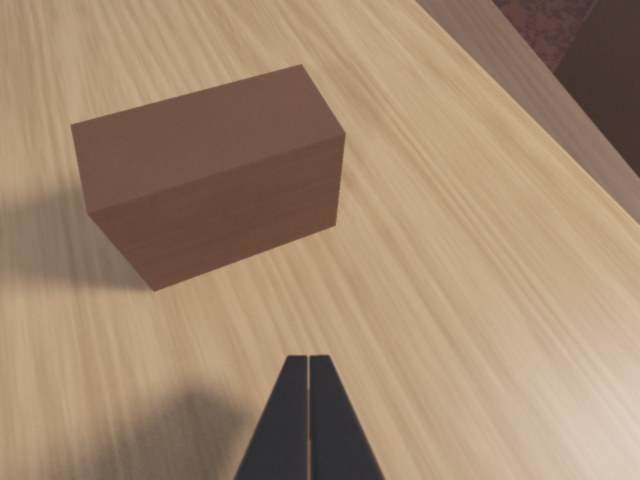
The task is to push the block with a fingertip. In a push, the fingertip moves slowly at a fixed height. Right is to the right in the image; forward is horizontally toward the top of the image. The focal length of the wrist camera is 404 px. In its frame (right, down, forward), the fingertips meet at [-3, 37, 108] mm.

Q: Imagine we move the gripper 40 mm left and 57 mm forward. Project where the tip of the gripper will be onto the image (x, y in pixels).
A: [193, 201]

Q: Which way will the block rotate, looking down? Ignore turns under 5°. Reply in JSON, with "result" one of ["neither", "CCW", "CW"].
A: {"result": "CW"}
